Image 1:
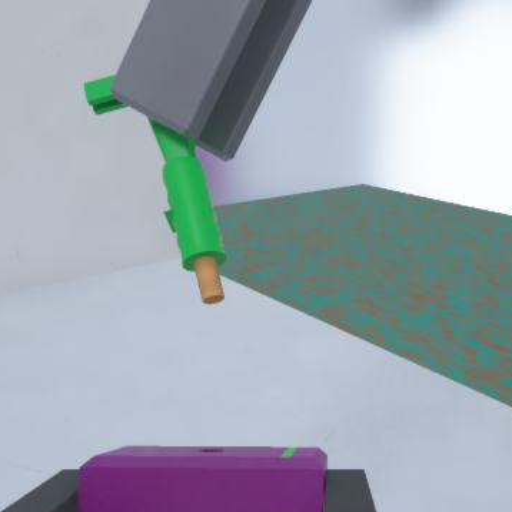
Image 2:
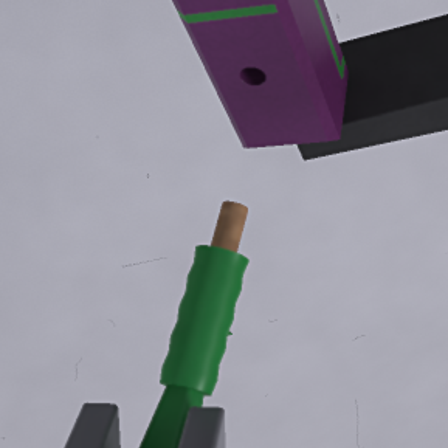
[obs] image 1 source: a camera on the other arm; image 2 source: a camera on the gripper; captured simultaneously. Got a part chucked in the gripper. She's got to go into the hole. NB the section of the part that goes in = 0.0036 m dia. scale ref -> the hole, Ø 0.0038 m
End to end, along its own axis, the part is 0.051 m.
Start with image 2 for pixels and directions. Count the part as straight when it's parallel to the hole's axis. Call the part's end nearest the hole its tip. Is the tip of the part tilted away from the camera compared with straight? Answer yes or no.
no
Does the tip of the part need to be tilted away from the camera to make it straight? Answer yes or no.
yes
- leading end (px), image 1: (213, 299)
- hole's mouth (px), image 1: (211, 450)
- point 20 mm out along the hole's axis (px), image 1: (213, 324)
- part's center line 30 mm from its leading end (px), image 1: (175, 141)
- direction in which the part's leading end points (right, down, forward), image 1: [0.27, 0.92, -0.27]
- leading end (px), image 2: (235, 205)
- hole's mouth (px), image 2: (252, 76)
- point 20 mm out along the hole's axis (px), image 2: (231, 184)
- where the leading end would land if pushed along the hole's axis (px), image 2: (261, 74)
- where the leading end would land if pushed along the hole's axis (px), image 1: (211, 451)
